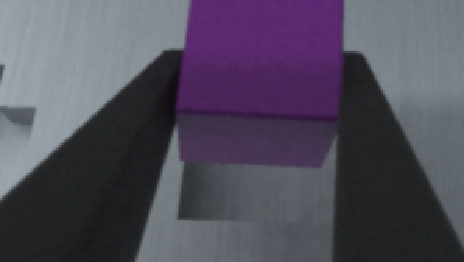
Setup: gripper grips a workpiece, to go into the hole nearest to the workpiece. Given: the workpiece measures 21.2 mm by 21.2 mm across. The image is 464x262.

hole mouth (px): (261, 140)
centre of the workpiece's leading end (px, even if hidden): (256, 95)
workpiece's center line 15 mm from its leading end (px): (261, 62)
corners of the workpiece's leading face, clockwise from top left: (199, 31), (321, 39), (317, 165), (183, 158)
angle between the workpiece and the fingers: 50 deg

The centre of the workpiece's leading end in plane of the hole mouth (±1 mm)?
no
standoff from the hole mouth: 25.4 mm
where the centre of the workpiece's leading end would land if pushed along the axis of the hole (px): (268, 141)

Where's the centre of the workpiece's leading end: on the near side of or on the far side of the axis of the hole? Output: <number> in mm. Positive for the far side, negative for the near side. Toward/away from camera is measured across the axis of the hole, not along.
-0.5

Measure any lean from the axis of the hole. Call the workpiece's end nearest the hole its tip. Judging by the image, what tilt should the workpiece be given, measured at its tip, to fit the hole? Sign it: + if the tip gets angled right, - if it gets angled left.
7°

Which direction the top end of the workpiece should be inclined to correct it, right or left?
It should be inclined to the left.

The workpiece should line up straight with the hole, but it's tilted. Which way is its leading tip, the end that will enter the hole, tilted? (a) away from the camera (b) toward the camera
a

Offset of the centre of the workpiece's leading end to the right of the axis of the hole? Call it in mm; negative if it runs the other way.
1.1
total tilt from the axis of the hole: 8 deg
